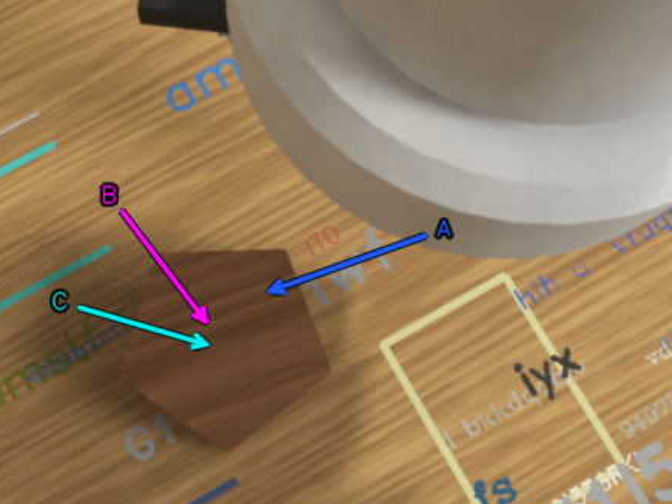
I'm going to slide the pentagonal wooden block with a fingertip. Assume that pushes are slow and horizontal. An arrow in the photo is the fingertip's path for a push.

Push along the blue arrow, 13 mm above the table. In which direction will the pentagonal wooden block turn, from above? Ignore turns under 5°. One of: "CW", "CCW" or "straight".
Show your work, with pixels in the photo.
The push goes from (424, 235) to (270, 290).
In the photo, it goes mostly left.
The center of mass is at (224, 344).
The push's line passes above the center of mass.
Pushing left, above the center of mass, turns it counterclockwise.
Answer: CCW
